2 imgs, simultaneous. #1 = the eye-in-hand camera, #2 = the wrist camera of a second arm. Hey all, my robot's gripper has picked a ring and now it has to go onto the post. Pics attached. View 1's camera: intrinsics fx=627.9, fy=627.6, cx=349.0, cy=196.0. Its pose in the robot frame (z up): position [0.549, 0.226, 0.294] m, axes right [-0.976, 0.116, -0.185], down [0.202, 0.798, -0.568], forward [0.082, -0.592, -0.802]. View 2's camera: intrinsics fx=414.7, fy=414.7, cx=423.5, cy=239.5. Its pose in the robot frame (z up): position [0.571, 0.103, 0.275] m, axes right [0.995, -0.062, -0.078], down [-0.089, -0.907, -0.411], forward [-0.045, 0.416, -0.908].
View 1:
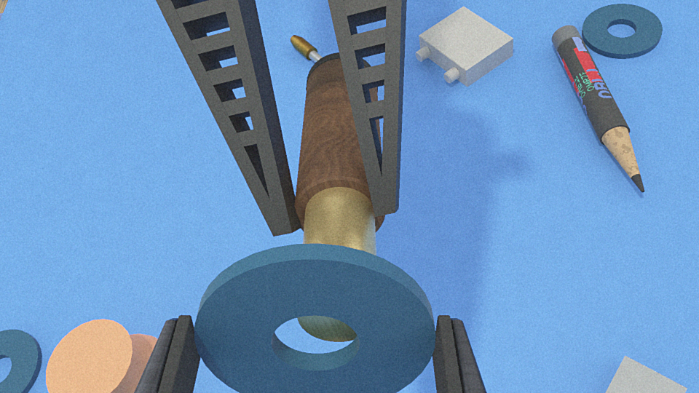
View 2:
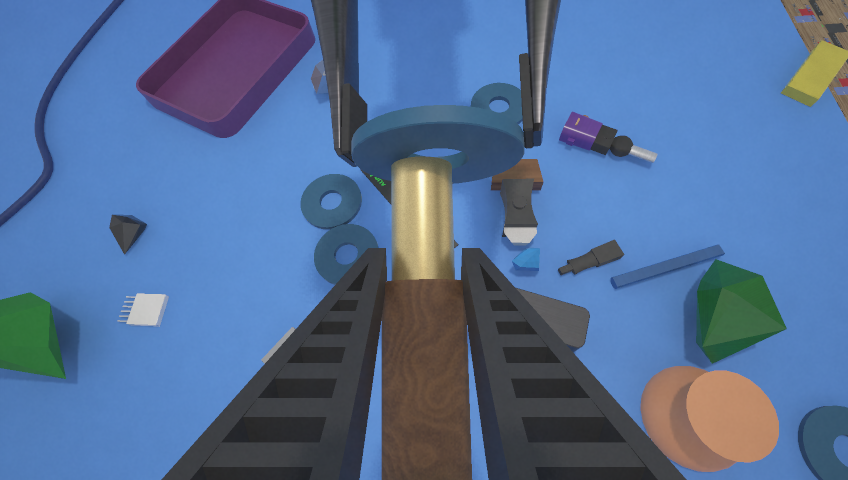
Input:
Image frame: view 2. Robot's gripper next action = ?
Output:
Move the ring 4.5 mm left. Then guide it straight on.
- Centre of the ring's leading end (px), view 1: (316, 327)
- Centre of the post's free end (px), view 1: (338, 316)
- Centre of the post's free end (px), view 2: (421, 167)
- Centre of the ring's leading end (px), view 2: (437, 160)
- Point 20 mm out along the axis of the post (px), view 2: (420, 100)
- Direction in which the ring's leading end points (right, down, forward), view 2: [0.02, 0.99, -0.16]
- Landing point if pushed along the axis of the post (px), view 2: (437, 166)
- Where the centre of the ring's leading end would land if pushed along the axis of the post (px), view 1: (316, 319)
